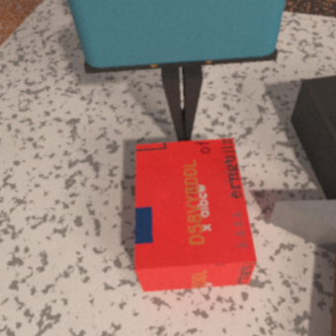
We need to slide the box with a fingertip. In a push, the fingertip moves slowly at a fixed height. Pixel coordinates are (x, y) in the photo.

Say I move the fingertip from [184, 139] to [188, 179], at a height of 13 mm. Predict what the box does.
It slides along with almost no turn.
